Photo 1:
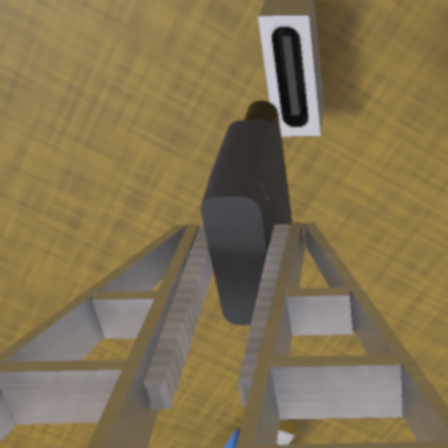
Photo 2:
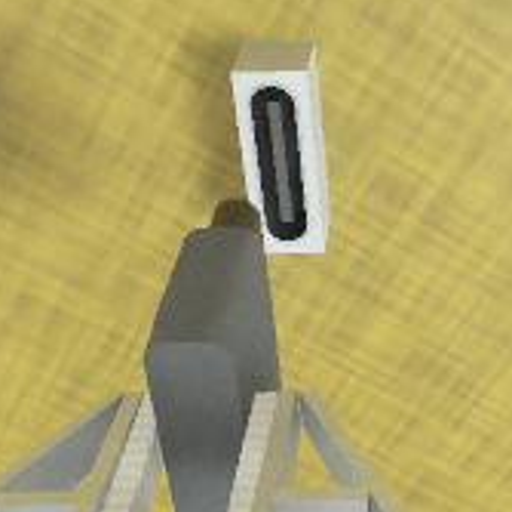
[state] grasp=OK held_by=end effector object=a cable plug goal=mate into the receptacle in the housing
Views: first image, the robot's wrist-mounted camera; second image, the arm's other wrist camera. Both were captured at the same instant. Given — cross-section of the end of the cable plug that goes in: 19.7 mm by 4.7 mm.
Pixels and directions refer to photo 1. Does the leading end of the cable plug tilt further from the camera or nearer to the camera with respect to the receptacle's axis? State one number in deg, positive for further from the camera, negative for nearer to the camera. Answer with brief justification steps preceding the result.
If it were straight, the cable plug would be seen about 32° from end-on
It's seen about 32° from end-on
Its back end leans 32 - 32 = 0°
=> 0
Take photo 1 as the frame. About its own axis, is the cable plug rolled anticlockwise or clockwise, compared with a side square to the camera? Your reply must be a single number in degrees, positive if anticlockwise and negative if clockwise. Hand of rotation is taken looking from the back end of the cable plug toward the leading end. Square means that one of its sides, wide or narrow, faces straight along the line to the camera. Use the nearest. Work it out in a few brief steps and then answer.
Across its leading end, its midline runs from (254, 157) to (284, 156)
Square to the camera, that would run from (254, 152) to (284, 161)
So it's rolled about 20° anticlockwise
=> 20
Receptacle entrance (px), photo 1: (290, 78)
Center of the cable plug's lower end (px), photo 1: (269, 157)
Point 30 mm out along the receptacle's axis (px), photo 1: (268, 162)
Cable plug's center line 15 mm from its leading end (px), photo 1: (255, 211)
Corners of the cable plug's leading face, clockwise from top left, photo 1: (245, 100), (277, 99), (291, 208), (262, 209)
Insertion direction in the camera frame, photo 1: [-0.02, -0.60, 0.80]
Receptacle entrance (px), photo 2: (279, 166)
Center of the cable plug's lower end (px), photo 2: (247, 283)
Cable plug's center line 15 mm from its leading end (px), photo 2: (225, 364)
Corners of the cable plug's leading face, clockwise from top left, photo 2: (211, 198), (258, 197), (280, 362), (237, 362)
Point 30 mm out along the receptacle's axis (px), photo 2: (245, 291)
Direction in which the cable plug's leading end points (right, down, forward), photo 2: [-0.02, -0.60, 0.80]
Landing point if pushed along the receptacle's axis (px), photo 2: (279, 167)
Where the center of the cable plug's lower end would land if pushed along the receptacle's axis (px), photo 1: (291, 78)
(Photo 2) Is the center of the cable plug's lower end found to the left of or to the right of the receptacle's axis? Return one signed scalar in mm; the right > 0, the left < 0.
0.0
